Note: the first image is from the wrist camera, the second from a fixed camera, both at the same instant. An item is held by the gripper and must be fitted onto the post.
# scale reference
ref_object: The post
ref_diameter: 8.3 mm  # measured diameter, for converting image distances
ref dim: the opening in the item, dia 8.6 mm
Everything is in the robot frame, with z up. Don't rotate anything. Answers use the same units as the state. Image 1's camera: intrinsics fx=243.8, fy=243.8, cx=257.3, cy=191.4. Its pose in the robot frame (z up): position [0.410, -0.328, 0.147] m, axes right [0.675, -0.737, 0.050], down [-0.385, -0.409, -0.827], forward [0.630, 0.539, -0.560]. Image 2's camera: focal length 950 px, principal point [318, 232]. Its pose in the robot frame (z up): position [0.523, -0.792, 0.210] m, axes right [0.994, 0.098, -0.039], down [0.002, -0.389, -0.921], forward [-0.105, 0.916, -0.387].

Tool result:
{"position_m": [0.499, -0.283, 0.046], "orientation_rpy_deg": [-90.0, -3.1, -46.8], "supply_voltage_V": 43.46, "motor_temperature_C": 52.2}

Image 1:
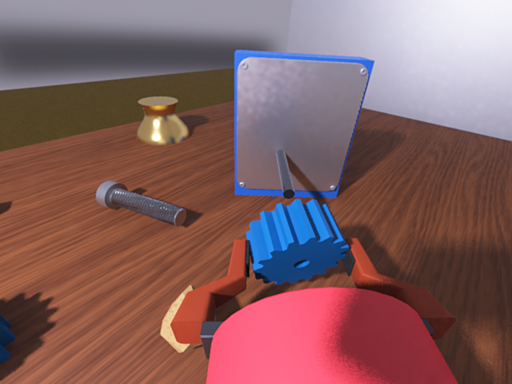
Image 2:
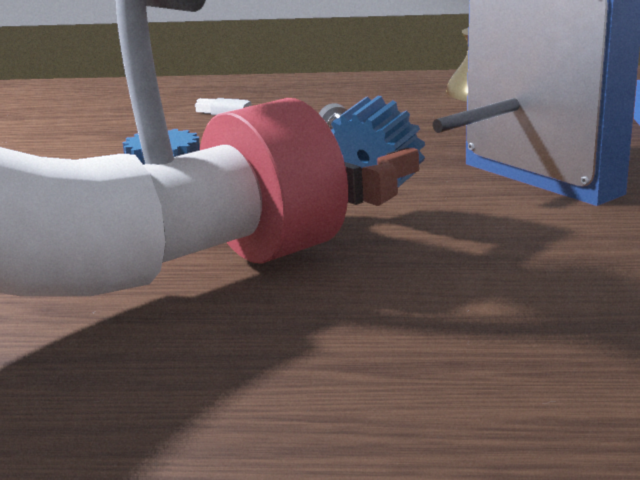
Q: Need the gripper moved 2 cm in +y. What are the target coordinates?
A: [0.499, -0.263, 0.046]
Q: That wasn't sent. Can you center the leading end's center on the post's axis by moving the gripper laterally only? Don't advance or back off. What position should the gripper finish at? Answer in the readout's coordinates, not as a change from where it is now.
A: [0.502, -0.286, 0.046]
